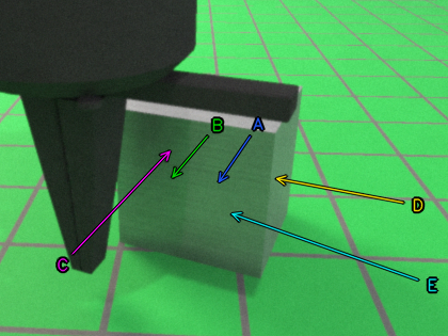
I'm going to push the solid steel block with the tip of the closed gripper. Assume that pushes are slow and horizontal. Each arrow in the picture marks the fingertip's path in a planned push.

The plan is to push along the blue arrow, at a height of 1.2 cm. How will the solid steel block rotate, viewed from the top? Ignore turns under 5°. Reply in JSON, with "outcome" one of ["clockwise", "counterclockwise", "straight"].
{"outcome": "straight"}
